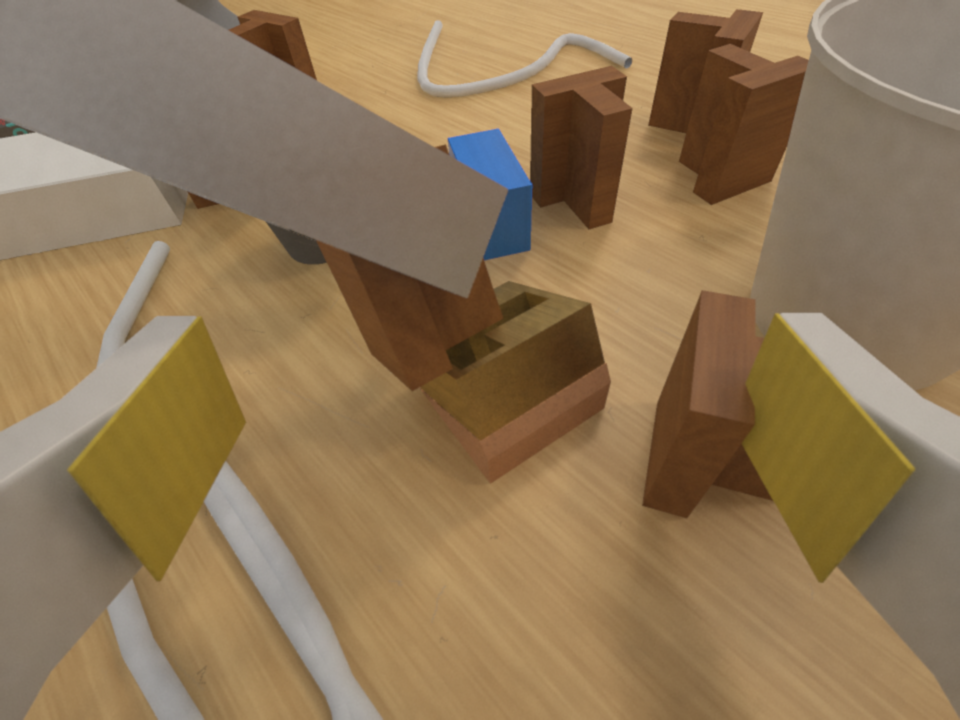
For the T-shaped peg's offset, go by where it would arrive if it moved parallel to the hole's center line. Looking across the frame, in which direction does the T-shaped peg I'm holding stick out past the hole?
To the left.
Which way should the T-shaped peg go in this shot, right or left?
It should go right.
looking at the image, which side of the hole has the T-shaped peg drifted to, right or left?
left
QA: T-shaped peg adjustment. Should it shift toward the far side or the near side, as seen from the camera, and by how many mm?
Far side, 2.5 mm
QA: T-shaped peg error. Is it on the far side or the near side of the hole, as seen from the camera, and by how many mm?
Near side, 2.5 mm
